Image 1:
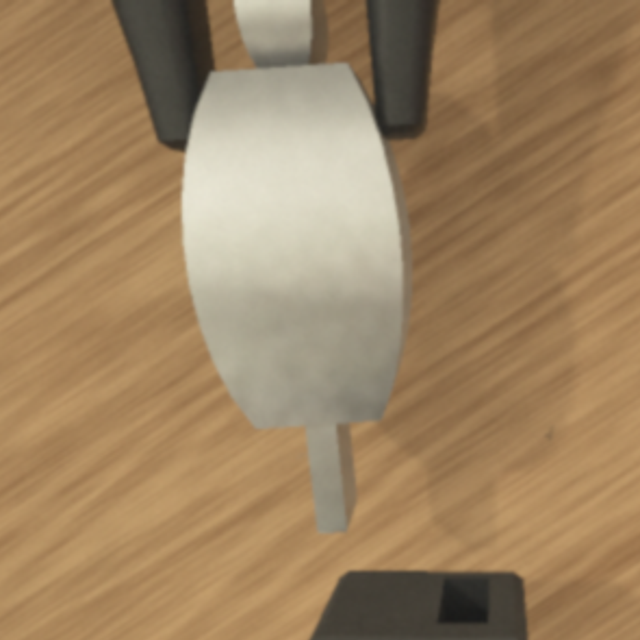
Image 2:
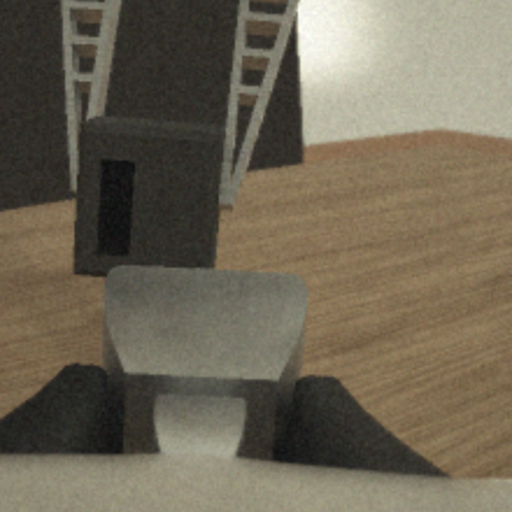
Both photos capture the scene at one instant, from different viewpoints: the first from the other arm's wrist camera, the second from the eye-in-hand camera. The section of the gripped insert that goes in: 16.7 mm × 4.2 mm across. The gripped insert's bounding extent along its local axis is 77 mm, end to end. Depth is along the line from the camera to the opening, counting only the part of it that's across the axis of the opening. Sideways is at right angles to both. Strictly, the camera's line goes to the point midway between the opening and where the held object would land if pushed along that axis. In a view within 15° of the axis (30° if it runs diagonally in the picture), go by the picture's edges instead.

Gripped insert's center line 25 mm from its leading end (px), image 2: (202, 353)
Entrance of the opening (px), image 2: (115, 208)
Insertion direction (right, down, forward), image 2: [0.08, -0.24, 0.97]
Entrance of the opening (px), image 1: (465, 599)
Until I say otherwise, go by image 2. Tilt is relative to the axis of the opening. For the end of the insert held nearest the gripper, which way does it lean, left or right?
right
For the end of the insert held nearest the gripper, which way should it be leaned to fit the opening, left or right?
left
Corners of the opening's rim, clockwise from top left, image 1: (444, 578), (489, 578), (488, 623), (437, 623)
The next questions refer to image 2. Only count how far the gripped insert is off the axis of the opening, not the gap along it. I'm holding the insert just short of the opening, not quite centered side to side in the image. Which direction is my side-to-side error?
Rightward.
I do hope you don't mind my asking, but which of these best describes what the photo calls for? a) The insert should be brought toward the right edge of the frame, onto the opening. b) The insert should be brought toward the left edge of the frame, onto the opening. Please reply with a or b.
b
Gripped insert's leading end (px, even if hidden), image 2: (204, 310)
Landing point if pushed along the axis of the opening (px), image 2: (207, 299)
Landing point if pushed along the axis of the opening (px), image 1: (340, 563)
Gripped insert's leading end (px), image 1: (338, 517)
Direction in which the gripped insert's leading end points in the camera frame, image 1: [0.07, 0.96, 0.29]
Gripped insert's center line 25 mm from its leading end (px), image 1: (320, 350)
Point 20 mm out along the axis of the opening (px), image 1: (464, 455)
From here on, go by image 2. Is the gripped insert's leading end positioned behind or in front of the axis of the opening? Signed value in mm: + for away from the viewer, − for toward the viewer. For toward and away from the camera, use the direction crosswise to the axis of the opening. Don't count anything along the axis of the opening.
6.8
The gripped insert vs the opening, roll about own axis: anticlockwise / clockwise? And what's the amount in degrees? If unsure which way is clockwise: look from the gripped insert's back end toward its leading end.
2.2 degrees anticlockwise
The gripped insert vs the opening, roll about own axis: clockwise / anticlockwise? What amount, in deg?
2.2 degrees anticlockwise
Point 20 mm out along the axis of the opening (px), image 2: (93, 229)
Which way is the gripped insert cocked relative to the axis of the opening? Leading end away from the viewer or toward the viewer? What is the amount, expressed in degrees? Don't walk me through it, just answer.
3.6 degrees away
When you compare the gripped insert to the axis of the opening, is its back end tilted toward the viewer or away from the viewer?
Toward
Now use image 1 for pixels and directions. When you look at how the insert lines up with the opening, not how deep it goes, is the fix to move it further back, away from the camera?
No
